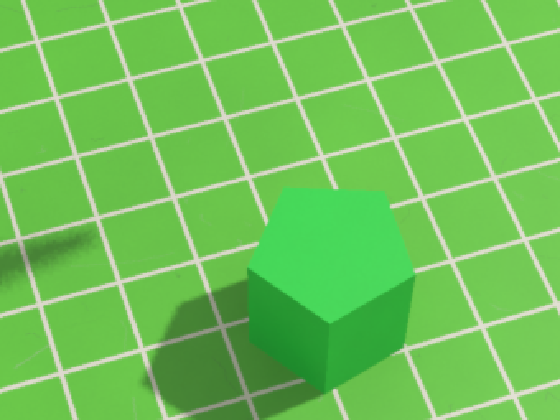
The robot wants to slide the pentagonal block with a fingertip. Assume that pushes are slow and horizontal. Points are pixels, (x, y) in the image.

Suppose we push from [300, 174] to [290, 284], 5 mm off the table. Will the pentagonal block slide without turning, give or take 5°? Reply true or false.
false
